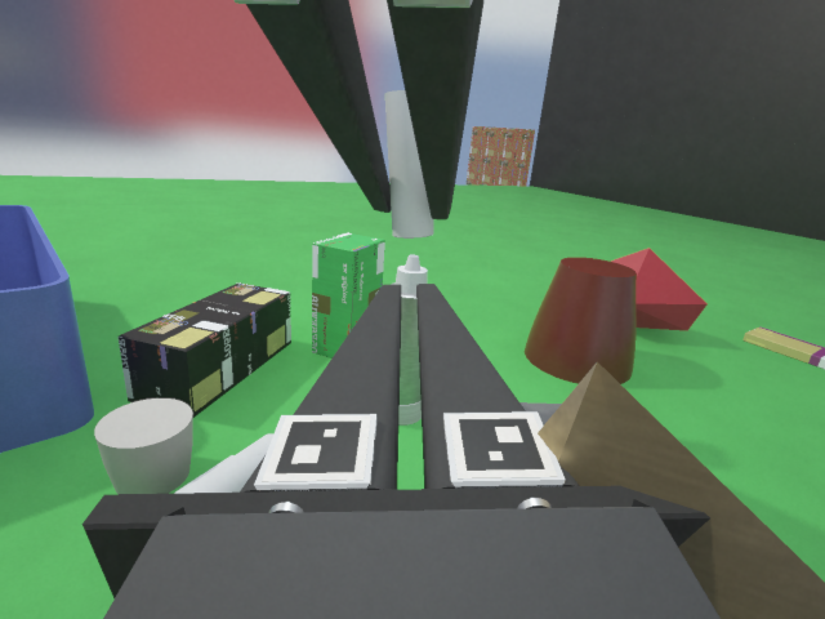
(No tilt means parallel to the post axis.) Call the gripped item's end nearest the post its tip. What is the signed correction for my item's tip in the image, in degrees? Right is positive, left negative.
-7°
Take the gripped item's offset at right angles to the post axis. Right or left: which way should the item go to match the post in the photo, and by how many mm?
Right, 0.8 mm
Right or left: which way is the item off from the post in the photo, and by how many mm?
Left, 0.8 mm
